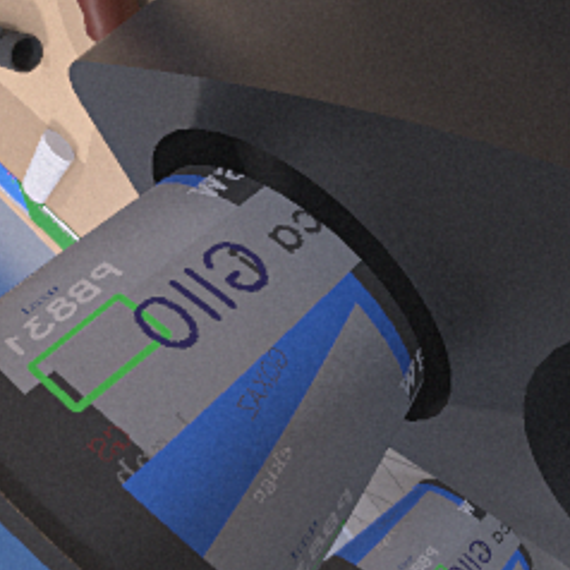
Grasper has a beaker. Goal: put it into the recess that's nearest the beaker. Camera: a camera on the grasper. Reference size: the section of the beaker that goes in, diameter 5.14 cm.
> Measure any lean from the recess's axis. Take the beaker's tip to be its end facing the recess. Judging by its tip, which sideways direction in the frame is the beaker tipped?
Left
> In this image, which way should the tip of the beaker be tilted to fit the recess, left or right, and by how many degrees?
Right, 2 degrees
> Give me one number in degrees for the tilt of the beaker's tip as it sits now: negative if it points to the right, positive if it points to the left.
+2°
